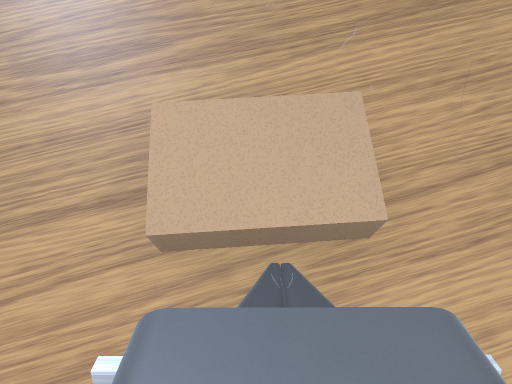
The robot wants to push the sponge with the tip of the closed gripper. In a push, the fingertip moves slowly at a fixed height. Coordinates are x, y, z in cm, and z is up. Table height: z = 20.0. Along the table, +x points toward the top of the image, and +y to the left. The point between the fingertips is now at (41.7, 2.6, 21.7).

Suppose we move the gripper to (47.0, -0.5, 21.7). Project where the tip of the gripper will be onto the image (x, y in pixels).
(344, 153)

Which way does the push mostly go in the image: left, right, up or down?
up

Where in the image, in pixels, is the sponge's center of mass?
(261, 171)

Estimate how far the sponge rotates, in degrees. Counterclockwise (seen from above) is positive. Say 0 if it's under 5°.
33
